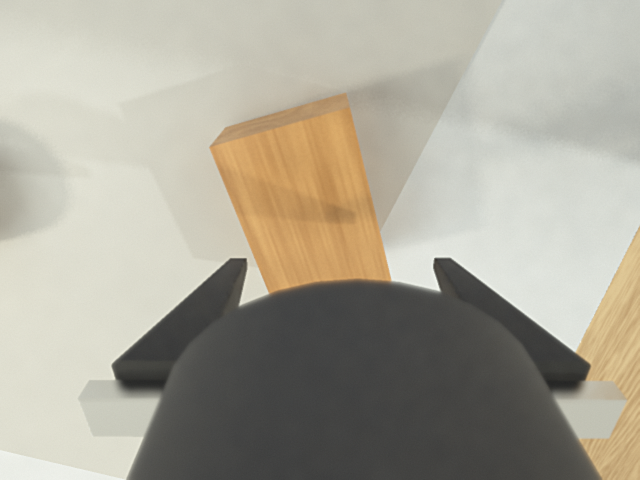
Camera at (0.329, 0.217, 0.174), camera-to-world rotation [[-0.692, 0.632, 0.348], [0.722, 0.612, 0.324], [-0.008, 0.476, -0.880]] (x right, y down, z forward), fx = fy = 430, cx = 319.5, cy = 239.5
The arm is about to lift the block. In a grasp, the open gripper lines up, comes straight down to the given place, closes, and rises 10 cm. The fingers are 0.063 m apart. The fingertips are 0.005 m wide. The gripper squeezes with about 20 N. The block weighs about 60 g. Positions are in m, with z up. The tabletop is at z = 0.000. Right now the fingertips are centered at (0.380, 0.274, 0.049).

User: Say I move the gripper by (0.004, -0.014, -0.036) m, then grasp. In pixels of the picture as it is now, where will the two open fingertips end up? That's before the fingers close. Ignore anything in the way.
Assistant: (228, 201) and (383, 201)

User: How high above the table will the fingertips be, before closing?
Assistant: 0.013 m

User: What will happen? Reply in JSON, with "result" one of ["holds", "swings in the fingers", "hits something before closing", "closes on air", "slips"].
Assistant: {"result": "holds"}
